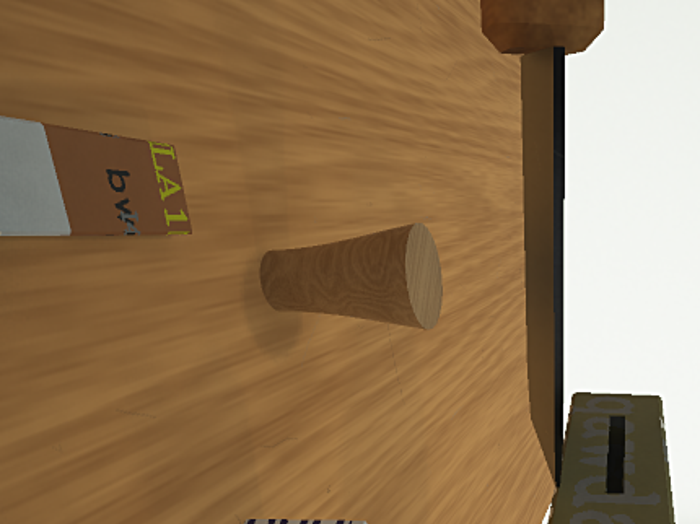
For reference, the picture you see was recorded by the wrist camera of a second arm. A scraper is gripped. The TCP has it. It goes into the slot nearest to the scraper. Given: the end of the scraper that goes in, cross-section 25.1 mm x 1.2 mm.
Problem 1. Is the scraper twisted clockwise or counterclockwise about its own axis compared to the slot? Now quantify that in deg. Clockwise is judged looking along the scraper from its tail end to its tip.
15° counterclockwise

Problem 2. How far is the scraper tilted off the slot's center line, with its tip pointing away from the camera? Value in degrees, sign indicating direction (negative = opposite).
0

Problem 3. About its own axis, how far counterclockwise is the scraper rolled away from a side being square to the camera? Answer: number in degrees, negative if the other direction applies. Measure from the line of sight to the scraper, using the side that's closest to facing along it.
+9

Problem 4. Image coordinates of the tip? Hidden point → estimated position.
[544, 449]

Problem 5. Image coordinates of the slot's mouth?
[616, 450]

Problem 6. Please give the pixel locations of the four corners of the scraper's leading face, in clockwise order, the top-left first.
[531, 419], [534, 419], [559, 485], [555, 486]

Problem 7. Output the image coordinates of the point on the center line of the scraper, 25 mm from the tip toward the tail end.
[542, 276]

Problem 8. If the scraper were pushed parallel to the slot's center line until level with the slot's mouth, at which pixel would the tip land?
[544, 450]

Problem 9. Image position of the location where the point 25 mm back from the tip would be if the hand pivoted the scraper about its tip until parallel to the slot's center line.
[542, 276]
